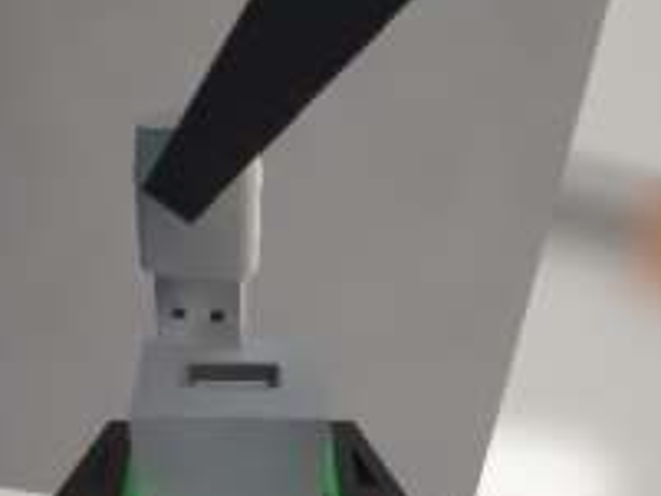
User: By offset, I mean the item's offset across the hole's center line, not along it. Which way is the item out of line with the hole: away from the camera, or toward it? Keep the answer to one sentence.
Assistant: It is out of line away from the camera.

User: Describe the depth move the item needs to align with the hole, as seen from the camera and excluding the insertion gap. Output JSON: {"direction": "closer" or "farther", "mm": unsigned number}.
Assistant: {"direction": "closer", "mm": 8.6}

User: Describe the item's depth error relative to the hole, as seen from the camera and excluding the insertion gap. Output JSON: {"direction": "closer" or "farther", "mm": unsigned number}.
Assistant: {"direction": "farther", "mm": 8.6}

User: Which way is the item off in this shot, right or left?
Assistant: It's off to the left.

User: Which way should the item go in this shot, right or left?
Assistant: It should go right.

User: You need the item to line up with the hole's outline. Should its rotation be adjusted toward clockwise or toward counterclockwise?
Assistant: It should be adjusted toward counterclockwise.

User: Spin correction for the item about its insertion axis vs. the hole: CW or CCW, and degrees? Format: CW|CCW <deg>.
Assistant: CCW 5.6

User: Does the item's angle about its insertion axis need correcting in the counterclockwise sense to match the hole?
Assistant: Yes.
